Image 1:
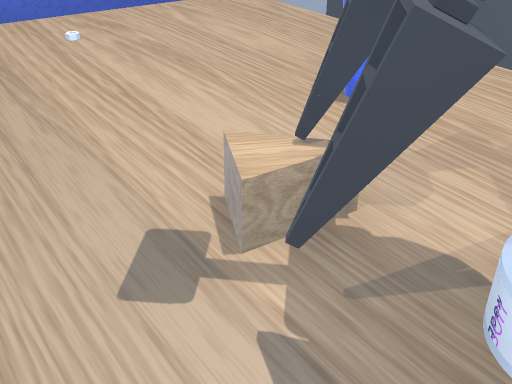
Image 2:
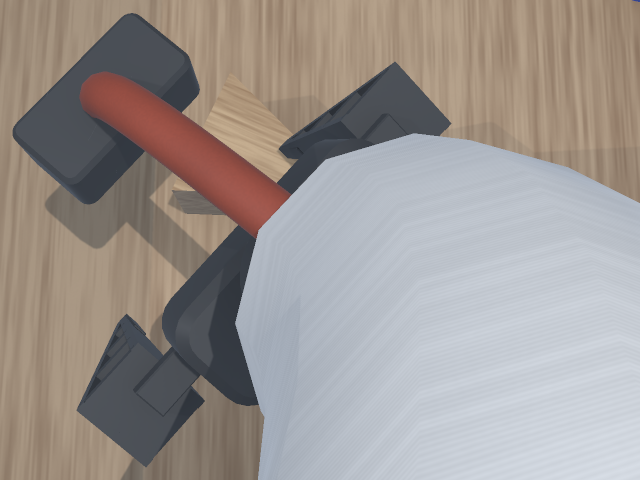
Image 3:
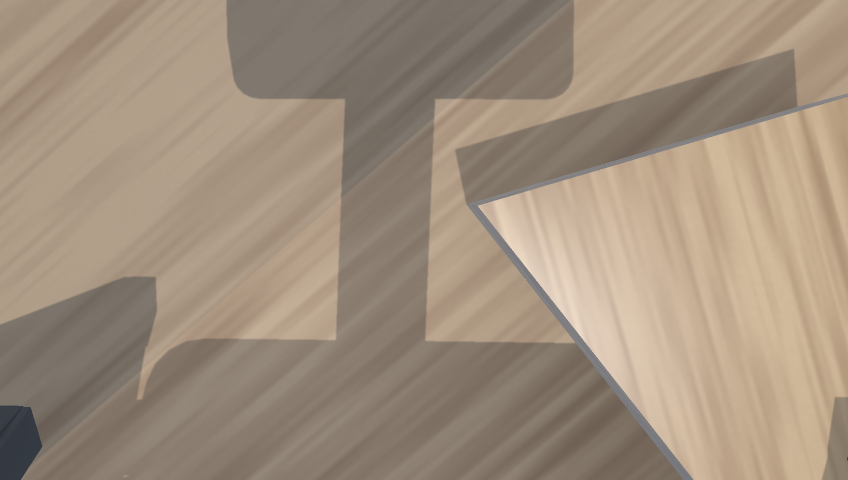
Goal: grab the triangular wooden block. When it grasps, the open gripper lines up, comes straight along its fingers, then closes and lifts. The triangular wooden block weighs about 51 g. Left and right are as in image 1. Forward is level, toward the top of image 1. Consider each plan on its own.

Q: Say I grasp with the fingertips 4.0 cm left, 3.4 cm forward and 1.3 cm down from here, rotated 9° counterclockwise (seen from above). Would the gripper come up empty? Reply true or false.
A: true

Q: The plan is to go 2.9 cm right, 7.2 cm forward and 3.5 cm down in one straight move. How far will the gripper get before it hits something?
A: About 0.7 cm

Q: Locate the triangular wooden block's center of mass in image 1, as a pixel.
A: (276, 185)

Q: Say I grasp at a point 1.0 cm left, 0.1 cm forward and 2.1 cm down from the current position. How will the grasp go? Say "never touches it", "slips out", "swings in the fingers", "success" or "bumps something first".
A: bumps something first

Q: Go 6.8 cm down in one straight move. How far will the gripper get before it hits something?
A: About 0.3 cm

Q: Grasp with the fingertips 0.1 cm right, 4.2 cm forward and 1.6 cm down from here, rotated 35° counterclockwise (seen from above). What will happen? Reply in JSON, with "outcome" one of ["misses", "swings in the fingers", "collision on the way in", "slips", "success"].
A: {"outcome": "success"}
